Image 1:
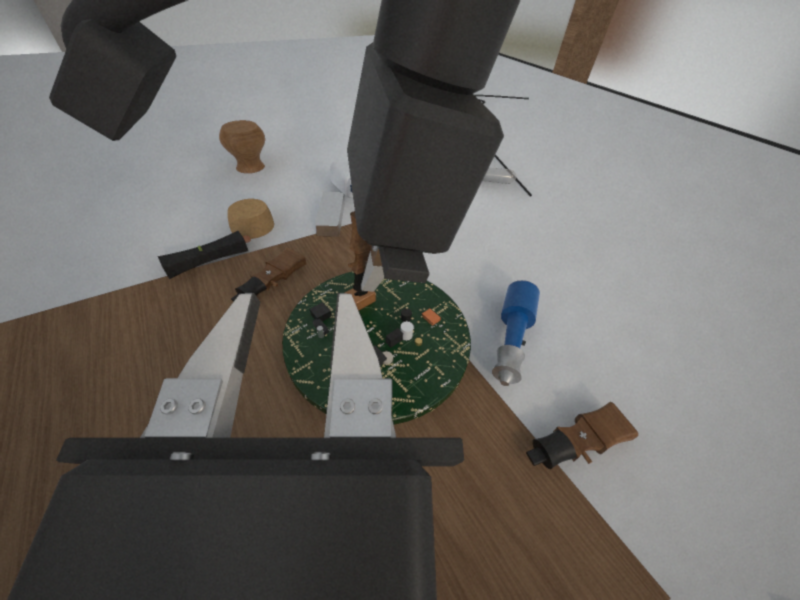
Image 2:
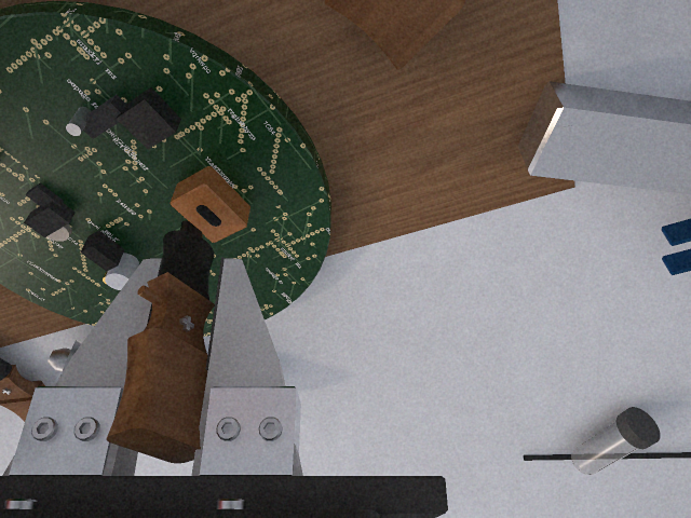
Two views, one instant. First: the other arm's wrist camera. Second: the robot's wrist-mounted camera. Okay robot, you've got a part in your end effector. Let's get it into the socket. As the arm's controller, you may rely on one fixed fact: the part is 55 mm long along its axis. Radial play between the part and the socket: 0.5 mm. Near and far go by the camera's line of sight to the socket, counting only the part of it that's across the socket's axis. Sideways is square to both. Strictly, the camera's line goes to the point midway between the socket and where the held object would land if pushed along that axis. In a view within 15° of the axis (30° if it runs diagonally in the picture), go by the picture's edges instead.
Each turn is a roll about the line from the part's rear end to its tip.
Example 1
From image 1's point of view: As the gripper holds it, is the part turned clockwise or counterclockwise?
Counterclockwise
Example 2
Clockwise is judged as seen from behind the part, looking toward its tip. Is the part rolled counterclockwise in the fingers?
Yes
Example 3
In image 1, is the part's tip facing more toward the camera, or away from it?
Away
